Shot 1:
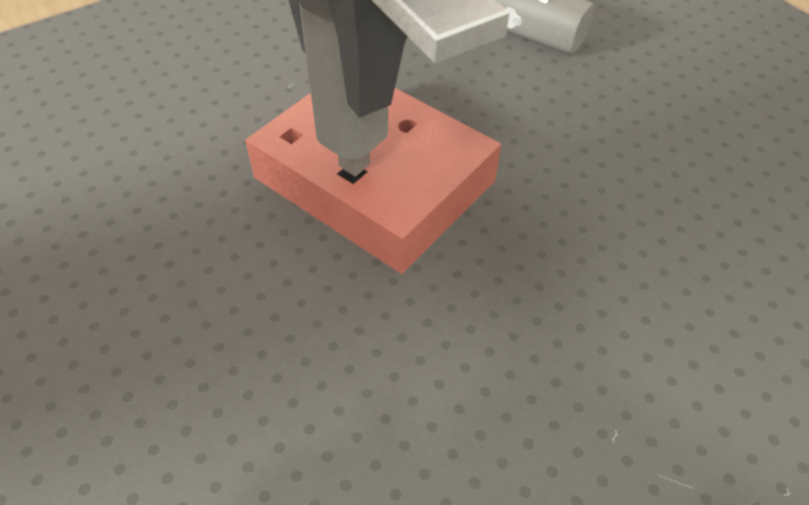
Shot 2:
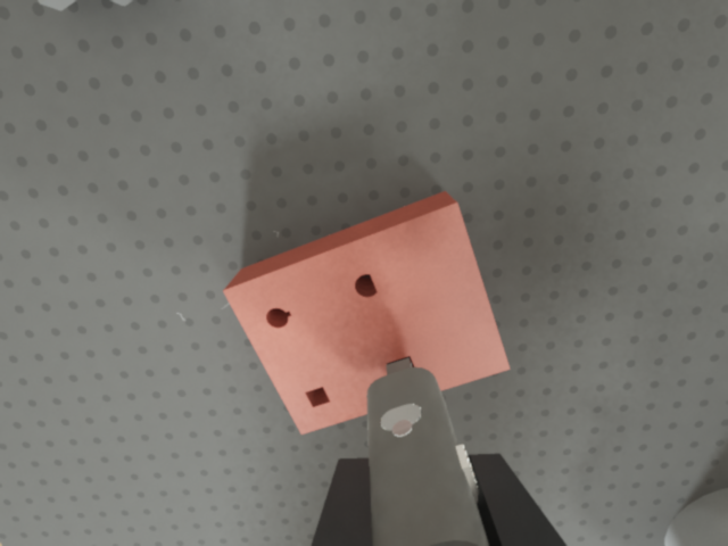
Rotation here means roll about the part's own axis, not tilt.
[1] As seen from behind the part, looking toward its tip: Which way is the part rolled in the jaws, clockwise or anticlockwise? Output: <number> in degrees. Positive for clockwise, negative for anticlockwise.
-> -19

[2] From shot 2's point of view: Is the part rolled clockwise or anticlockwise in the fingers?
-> anticlockwise

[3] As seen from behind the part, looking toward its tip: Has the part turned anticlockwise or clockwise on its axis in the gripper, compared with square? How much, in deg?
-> 19° anticlockwise
